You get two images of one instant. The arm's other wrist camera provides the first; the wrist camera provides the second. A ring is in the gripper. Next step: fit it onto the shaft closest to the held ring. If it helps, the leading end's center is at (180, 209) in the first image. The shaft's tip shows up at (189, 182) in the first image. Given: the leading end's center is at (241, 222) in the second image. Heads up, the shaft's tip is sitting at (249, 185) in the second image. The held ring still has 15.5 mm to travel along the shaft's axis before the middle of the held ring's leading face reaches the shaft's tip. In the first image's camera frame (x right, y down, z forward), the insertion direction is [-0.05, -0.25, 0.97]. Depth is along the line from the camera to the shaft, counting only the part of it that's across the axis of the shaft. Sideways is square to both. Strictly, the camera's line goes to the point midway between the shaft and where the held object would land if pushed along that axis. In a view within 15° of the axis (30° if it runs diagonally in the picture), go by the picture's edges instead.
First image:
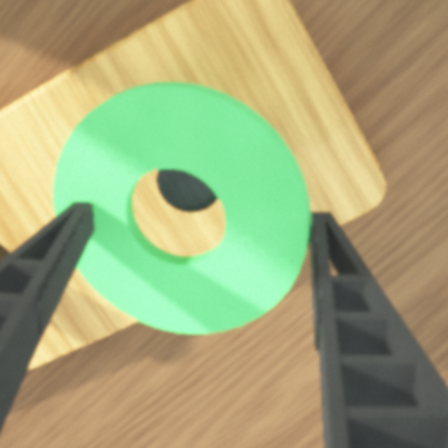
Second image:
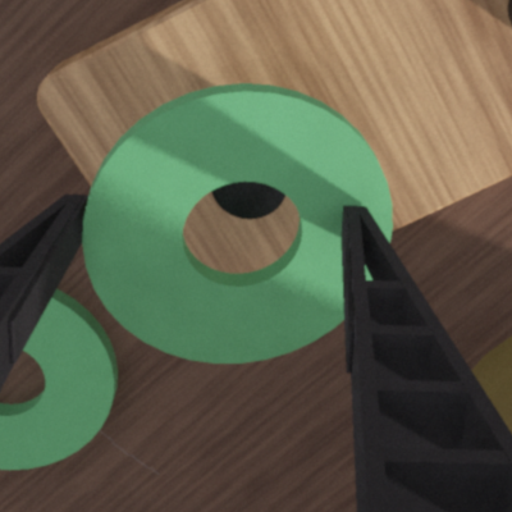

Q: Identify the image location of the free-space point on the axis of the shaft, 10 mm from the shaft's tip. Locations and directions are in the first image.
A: (183, 199)
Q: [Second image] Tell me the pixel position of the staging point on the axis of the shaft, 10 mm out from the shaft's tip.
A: (244, 208)
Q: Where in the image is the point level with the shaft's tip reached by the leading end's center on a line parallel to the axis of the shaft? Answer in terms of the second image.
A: (248, 185)
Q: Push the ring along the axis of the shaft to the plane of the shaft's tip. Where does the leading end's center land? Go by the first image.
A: (189, 182)
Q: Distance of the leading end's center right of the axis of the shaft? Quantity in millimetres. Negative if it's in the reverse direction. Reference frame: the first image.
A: 0
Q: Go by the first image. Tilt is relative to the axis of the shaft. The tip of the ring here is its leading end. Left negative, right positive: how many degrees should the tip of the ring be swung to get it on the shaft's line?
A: -9°
